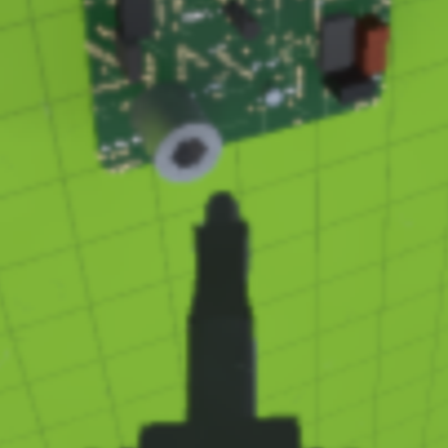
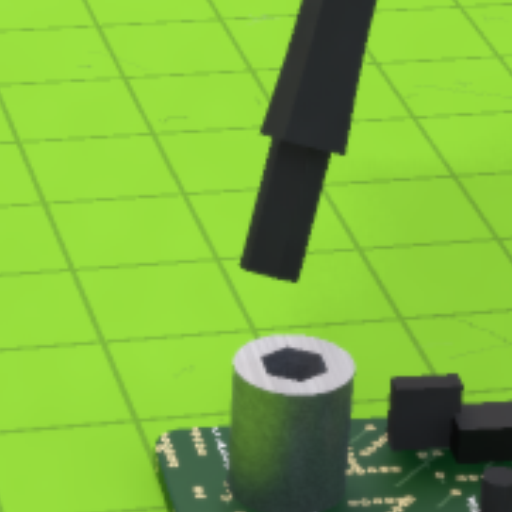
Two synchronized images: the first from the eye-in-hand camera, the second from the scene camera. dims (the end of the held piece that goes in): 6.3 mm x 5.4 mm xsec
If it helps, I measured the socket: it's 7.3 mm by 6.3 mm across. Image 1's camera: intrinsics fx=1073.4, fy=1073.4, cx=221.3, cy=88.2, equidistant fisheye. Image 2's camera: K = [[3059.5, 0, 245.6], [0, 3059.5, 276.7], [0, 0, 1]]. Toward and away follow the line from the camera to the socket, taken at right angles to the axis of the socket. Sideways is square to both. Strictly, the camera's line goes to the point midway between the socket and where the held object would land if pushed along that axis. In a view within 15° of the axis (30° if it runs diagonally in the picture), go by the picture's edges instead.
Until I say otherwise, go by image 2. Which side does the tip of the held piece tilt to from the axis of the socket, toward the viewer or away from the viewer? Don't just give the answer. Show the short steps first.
If it were straight, the held piece would be seen about 62° from end-on
It's seen about 87° from end-on
Its back end leans 87 - 62 = 25° away from the viewer, so its tip points toward the viewer
=> Toward
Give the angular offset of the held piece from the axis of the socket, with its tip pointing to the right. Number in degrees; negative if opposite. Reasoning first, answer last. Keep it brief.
Tip at x=268, y=275
20 mm back along its center line: x=318, y=79
If it were straight, that would be at x=279, y=91
The difference has a component of 38.4 px to the right
At about 10.27 px/mm, that's 38.4 / 10.27 = 3.7 mm
Its back end leans asin(3.7 / 20) = 11° that way, so its tip points to the left
=> -11
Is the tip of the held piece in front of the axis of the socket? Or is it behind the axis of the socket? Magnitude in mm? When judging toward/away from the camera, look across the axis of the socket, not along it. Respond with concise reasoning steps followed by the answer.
Image 2: tip at x=268, y=275, socket at x=294, y=364
Image 1: tip at x=221, y=205, socket at x=189, y=153
Let g be the gap along the axis, d the offset away from image 2's camera, and s the offset to the right in image 2
s ≈ -3.2 mm
In image 2 it looks 8.6 mm out along the axis: 0.87 g + 0.49 d = 8.6
In image 1 it looks 10.4 mm out along the axis: 0.67 g - 0.44 d - 0.6 s = 10.4
Solving: g = 11.2 mm, d = -2.3 mm
=> In front, 2.3 mm
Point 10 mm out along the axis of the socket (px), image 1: x=210, y=187
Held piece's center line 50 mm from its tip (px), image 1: x=221, y=366
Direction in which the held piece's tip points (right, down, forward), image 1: [0.00, -0.31, 0.95]
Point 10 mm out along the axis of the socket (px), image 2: x=300, y=277
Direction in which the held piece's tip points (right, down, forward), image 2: [-0.25, 0.97, 0.05]
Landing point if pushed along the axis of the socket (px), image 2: x=262, y=373
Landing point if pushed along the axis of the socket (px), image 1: x=197, y=167
